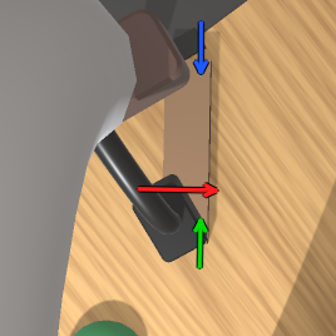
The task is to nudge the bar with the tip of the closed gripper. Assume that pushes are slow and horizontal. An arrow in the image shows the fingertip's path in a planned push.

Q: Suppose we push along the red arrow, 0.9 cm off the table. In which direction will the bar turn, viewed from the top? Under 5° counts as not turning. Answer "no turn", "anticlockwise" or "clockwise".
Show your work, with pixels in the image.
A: The push goes from [139, 189] to [215, 190].
In the image, it goes mostly right.
The center of mass is at [187, 151].
The push's line passes below the center of mass.
Pushing right, below the center of mass, turns it counterclockwise.
Answer: anticlockwise
